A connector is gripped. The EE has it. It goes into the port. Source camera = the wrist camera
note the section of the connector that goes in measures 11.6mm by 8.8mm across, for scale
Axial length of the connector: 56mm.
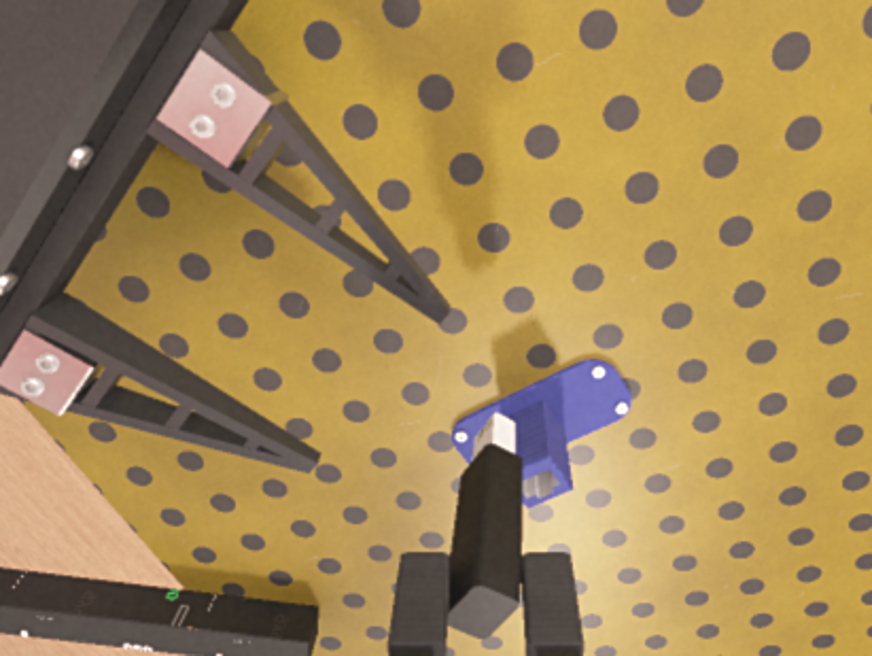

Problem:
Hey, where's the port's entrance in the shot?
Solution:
(537, 484)
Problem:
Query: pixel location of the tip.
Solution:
(494, 429)
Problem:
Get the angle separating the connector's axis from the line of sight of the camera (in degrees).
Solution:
42 degrees
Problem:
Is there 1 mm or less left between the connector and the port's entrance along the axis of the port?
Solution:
No
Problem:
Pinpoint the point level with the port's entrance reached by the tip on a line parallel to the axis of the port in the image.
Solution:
(494, 416)
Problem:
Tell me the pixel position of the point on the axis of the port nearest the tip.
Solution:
(538, 497)
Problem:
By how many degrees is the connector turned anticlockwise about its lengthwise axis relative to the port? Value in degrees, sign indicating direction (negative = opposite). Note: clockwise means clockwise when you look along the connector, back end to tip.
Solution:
28
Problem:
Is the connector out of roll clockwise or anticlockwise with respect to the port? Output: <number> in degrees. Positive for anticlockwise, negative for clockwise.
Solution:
28
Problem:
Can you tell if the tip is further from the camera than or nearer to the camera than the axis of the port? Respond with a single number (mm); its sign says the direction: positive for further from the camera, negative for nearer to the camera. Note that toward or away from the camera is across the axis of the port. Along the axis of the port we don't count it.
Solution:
-27.8
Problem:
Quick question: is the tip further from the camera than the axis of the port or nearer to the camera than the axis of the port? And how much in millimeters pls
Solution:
Nearer, 27.8 mm
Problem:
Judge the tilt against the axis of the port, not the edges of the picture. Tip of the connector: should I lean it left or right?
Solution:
Left.
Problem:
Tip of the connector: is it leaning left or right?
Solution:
Right.
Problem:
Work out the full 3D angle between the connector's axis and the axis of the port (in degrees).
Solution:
3 degrees
